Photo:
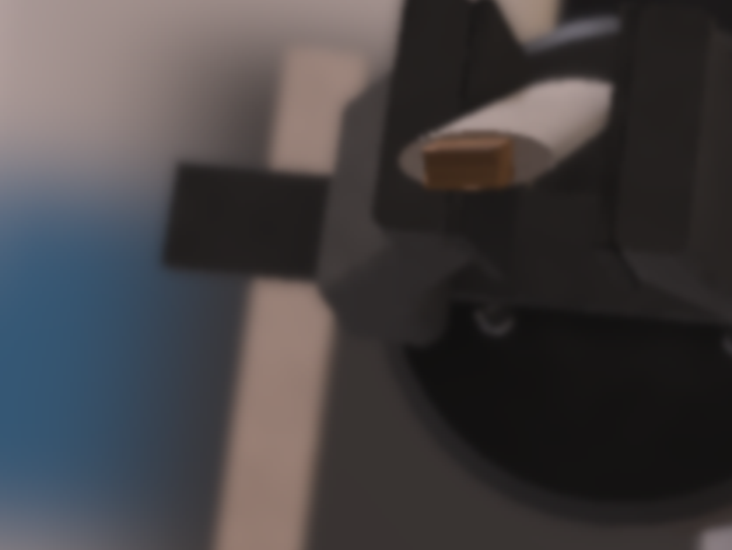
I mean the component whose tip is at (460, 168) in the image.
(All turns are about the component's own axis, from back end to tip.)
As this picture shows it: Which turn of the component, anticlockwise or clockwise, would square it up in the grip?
clockwise
